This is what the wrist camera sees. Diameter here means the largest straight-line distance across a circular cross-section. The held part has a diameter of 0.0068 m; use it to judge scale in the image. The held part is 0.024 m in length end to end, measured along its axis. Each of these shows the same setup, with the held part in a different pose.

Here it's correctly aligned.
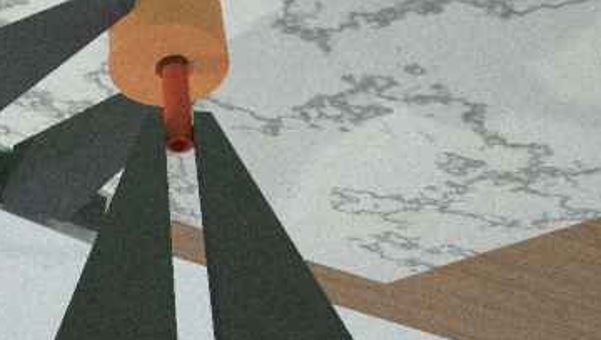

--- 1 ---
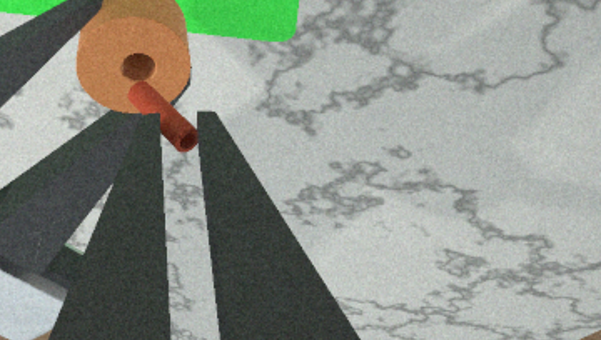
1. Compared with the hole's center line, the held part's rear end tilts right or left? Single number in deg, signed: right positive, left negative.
+29
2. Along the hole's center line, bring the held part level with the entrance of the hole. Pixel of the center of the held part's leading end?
(139,69)
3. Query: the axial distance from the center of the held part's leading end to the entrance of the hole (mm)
11 mm

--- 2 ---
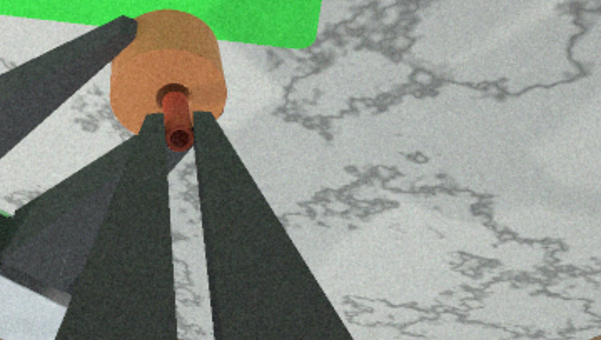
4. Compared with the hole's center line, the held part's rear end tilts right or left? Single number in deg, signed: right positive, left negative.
+1
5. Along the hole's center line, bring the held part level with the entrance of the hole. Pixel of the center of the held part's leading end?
(174,98)
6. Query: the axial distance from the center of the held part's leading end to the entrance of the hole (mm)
2 mm

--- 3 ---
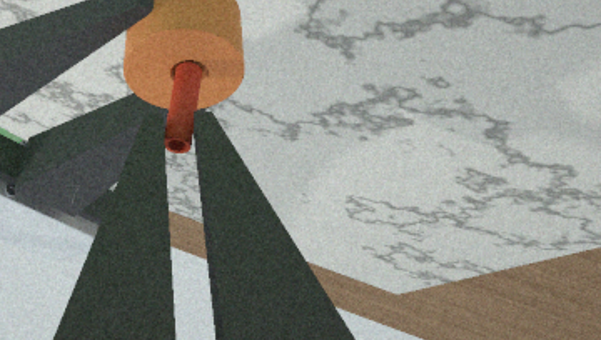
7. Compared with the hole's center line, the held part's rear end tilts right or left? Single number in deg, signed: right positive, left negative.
-7
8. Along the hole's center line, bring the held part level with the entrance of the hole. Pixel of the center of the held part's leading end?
(189,69)
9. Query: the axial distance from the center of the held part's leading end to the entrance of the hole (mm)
1 mm

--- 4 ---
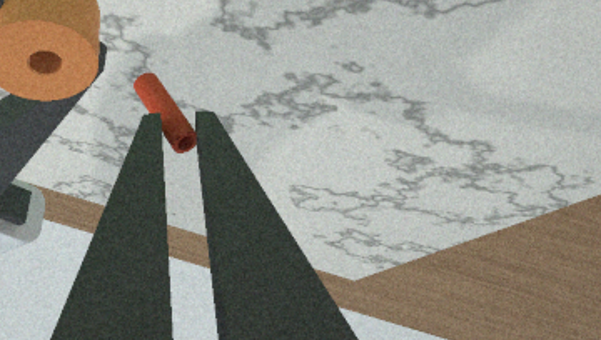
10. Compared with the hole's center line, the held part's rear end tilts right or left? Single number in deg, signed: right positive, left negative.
+22
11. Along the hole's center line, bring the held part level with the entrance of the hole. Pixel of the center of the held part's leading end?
(144,57)
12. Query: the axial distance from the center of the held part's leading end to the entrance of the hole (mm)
9 mm
